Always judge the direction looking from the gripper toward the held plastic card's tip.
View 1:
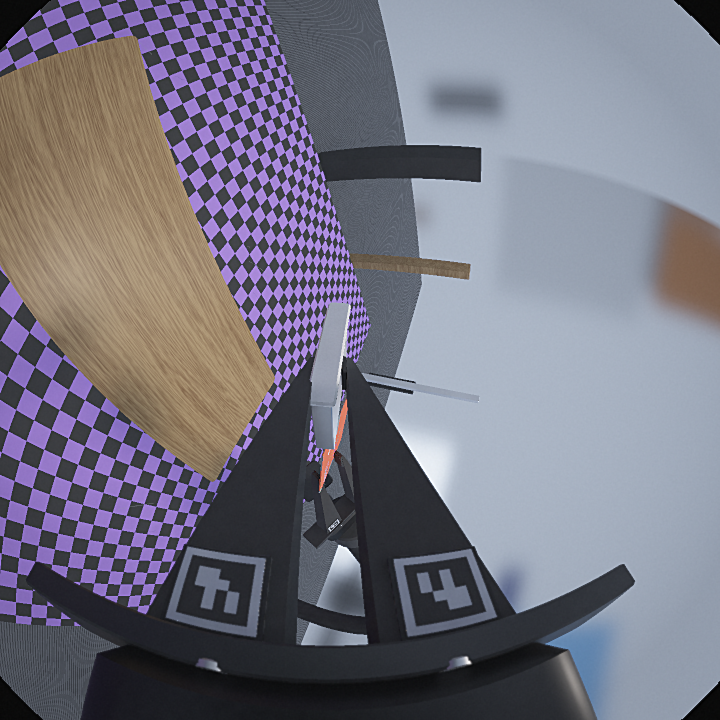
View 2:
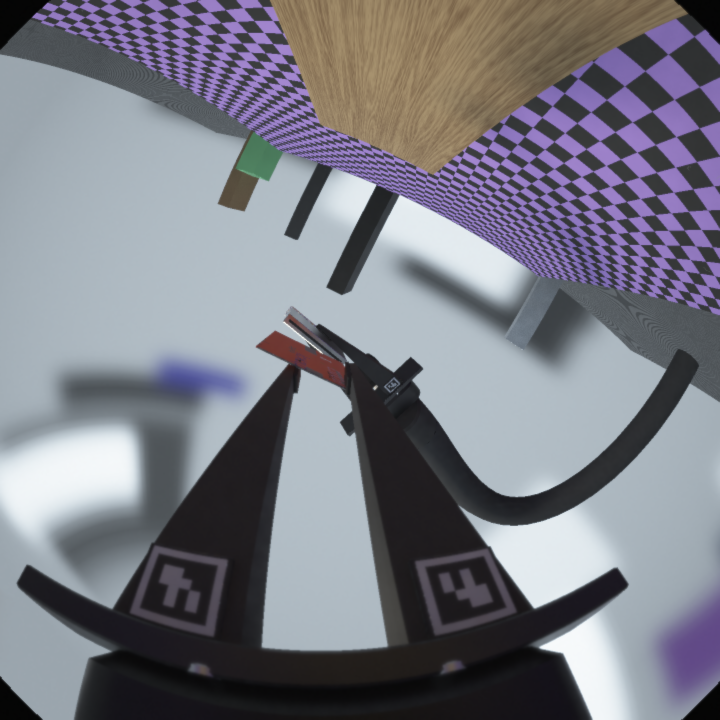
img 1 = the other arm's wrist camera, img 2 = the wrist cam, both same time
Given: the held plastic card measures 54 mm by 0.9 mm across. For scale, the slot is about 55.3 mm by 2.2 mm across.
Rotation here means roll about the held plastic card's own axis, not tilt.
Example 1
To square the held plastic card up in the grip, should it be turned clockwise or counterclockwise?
counterclockwise
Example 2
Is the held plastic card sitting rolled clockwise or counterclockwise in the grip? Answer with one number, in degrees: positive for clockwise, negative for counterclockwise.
24
